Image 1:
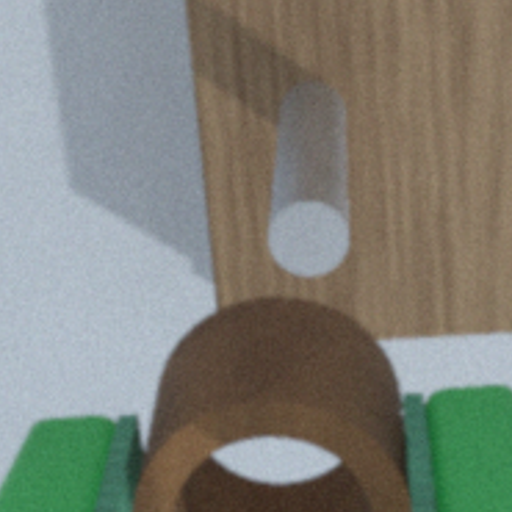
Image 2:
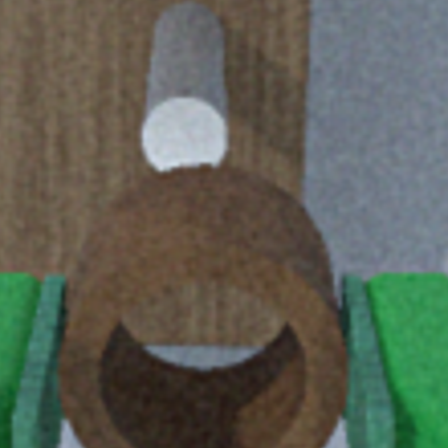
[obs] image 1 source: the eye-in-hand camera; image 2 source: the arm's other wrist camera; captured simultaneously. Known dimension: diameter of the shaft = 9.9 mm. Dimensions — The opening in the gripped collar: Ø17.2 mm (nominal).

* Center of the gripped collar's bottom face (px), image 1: (279, 406)
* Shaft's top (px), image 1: (308, 239)
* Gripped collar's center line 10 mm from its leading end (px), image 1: (276, 458)
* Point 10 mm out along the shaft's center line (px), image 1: (307, 271)
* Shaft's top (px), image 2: (184, 138)
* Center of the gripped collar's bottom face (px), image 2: (204, 284)
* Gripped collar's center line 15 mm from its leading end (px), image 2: (203, 349)
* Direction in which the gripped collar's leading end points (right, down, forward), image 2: [0.00, -0.22, 0.98]
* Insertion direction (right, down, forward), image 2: [0.00, -0.22, 0.98]
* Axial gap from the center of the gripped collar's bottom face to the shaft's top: 44.1 mm
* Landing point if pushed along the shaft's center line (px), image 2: (204, 143)
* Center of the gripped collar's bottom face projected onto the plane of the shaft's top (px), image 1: (289, 235)

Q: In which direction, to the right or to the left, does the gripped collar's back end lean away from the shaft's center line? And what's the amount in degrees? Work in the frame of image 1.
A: 0°

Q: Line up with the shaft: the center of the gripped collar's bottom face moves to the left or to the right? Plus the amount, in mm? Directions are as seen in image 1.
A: Right, 2.4 mm

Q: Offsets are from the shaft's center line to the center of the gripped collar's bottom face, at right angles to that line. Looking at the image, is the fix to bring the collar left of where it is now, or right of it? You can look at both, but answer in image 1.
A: The fix is to bring it right.

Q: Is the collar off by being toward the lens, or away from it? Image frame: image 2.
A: Away from the lens, 0.7 mm.
